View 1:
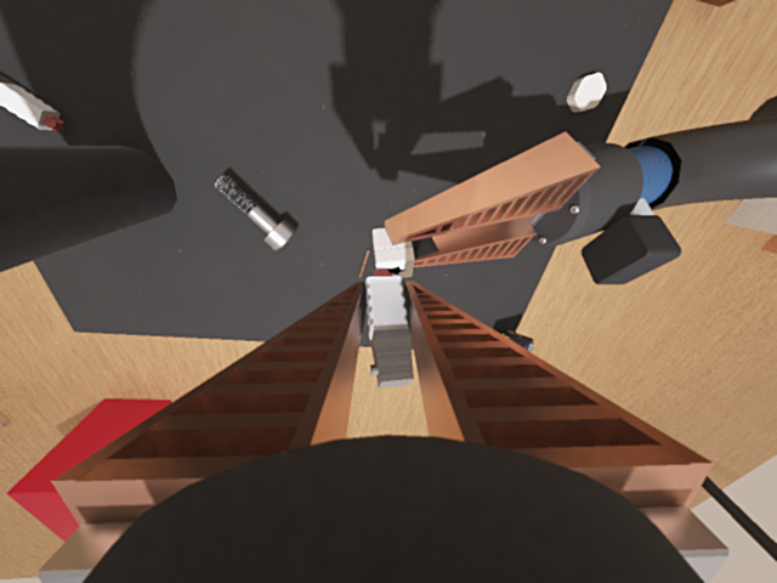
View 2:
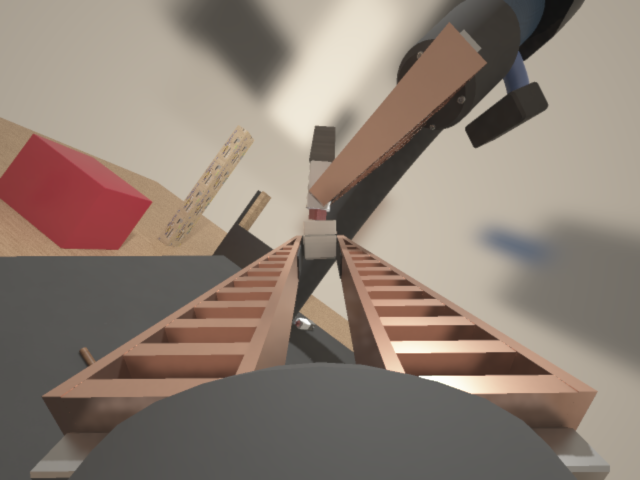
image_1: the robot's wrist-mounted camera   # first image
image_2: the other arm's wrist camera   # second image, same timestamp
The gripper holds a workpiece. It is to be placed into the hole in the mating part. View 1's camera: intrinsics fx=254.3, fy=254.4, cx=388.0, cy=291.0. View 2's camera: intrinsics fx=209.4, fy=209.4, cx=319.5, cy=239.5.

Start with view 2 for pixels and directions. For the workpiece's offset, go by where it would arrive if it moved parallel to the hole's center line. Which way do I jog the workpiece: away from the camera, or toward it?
toward
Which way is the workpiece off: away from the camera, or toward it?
away
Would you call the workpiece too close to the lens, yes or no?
No
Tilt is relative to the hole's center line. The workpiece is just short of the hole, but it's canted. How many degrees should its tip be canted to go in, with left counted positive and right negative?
-7.0°
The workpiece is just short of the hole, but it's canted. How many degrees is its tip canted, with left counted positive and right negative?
+7.0°
